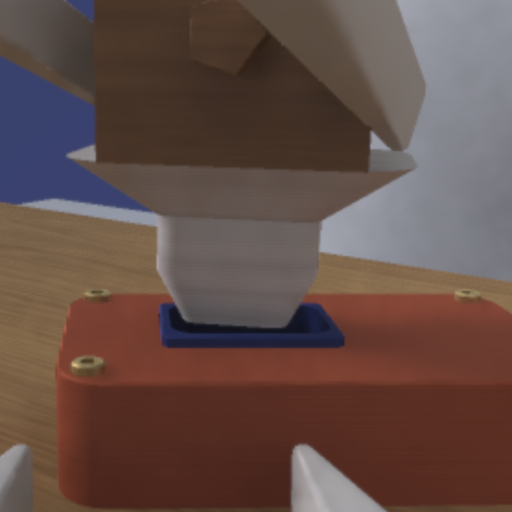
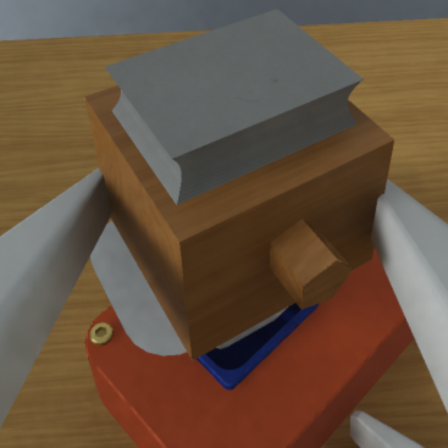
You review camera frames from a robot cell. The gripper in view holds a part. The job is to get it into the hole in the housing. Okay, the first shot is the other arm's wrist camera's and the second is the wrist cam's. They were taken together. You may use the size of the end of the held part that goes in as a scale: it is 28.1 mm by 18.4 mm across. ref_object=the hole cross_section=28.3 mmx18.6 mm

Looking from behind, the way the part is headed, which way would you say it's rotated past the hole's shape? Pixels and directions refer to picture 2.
Clockwise.
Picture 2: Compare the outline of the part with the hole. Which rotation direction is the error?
Clockwise
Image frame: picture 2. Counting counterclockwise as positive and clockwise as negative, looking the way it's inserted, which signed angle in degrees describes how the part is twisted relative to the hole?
-13.4°
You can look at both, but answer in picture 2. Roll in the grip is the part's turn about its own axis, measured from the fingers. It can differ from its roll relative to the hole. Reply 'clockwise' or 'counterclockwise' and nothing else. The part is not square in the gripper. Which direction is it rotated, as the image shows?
counterclockwise
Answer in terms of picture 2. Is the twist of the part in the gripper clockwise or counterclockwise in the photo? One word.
counterclockwise
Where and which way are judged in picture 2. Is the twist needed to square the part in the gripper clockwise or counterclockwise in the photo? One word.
clockwise
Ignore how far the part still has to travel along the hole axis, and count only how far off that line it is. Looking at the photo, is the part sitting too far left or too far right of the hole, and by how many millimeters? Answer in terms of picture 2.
Too far left, 2 mm
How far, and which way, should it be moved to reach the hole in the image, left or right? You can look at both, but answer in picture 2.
2 mm right
